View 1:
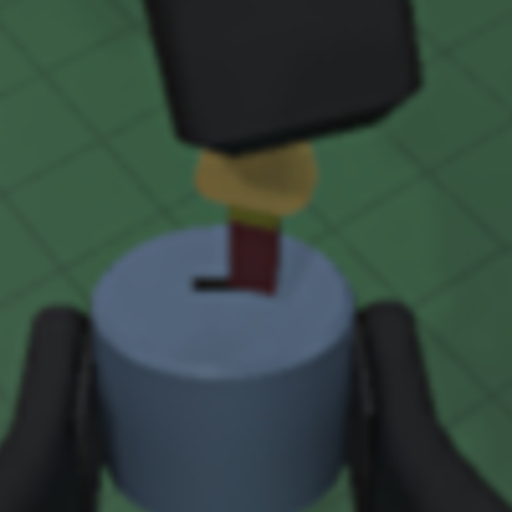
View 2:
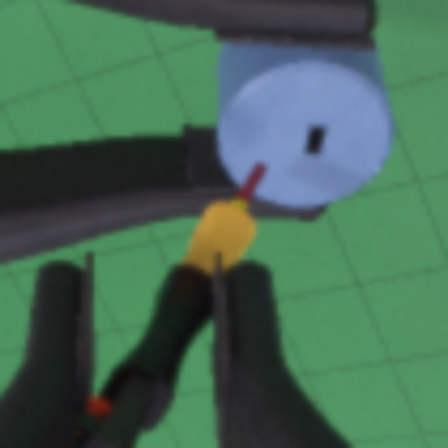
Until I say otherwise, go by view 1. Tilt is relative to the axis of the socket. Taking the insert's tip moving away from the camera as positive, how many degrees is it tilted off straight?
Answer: 19°
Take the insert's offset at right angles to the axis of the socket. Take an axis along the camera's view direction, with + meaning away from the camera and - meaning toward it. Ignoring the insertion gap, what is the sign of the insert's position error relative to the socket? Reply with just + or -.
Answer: -
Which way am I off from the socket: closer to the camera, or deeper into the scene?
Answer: Closer to the camera.
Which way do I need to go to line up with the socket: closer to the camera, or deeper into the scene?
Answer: Deeper into the scene.
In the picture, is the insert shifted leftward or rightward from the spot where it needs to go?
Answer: It's shifted rightward.
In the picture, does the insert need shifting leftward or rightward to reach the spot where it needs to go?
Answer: It needs shifting leftward.
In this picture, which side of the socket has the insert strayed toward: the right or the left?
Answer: It has strayed toward the right.
